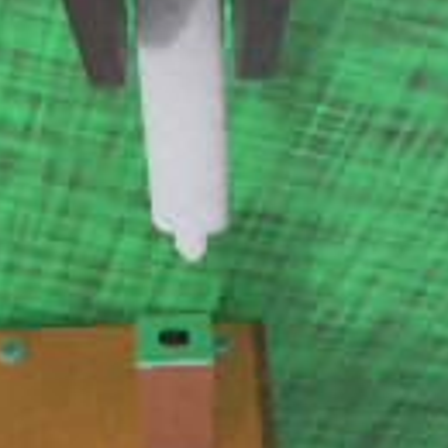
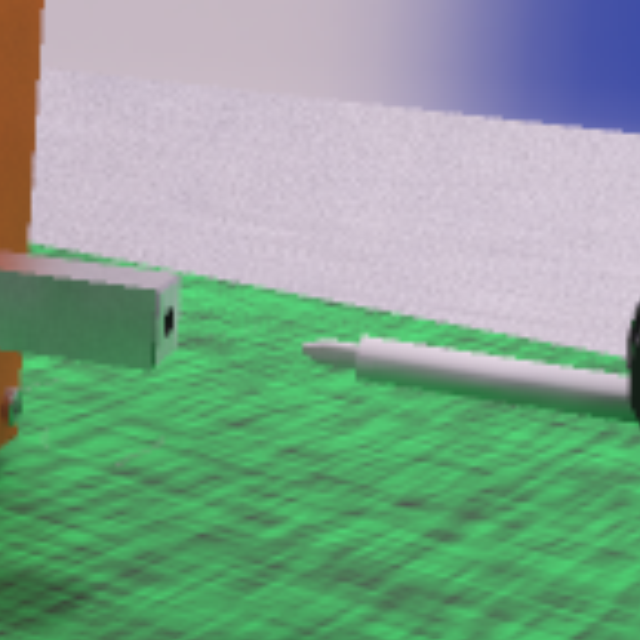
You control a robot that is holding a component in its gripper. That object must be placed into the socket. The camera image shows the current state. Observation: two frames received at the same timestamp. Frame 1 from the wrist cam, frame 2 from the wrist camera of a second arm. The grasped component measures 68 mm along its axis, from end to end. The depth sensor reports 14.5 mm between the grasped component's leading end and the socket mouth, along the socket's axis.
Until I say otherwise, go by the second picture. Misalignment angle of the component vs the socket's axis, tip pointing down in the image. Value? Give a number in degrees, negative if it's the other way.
-1.2
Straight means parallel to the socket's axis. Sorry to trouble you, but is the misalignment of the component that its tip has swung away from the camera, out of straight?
No
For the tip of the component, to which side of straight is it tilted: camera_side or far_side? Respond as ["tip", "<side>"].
["tip", "camera_side"]
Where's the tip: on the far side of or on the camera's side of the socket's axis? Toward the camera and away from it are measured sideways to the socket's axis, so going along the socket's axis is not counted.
camera's side
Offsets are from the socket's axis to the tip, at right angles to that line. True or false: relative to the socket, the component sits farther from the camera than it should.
False
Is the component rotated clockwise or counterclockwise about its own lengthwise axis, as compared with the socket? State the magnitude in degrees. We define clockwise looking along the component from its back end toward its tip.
Can't tell exactly from this view: somewhere between 12.0 deg clockwise and 17.0 deg counterclockwise. A closer look or another angle would help.
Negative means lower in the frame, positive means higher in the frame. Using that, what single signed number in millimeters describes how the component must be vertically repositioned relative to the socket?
+0.9 mm
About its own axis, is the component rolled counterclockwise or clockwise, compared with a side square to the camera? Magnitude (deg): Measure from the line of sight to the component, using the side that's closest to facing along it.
Hard to tell from this view: somewhere between 27.0 deg clockwise and 29.0 deg counterclockwise. A closer look or another angle would help.
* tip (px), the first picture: (192,256)
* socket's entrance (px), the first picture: (173,337)
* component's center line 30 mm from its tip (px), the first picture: (180,41)
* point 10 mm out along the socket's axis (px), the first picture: (172,284)
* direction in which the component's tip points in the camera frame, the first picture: [0.03, 0.68, 0.73]
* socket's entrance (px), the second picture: (168,321)
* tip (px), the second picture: (303,348)
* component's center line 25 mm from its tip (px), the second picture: (563,389)
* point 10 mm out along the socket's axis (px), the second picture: (264,334)
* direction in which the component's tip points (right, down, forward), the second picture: [-0.95, -0.12, 0.28]
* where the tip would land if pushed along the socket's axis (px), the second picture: (162,330)
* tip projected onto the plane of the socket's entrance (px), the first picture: (192,334)
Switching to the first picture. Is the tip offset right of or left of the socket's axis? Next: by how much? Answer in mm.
right, 2.4 mm
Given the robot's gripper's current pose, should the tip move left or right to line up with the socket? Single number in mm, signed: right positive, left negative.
-2.4
